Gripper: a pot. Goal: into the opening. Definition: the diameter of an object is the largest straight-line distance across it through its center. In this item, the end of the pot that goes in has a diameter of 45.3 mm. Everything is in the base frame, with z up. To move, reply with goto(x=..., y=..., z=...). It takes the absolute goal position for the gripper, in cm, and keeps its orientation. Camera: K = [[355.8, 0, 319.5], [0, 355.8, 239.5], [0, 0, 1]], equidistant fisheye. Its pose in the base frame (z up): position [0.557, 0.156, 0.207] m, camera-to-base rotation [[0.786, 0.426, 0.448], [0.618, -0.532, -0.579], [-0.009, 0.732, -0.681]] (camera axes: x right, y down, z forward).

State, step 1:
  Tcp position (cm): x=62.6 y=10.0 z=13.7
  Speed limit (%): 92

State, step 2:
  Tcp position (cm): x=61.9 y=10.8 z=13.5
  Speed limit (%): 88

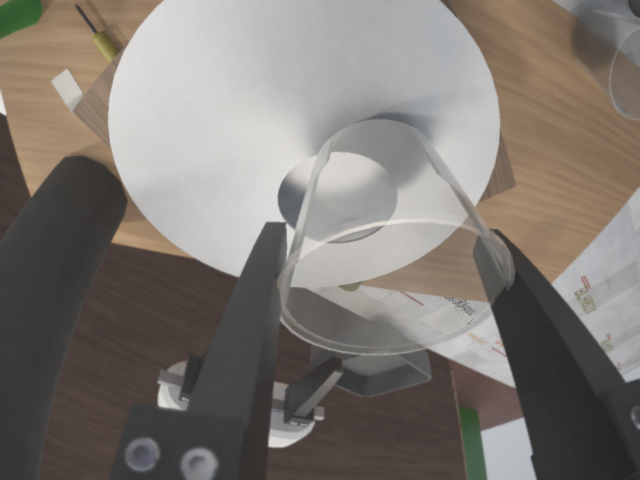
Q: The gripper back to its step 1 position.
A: goto(x=62.6, y=10.0, z=13.7)
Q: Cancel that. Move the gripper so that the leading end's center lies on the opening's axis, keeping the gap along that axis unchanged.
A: goto(x=62.1, y=8.4, z=13.5)
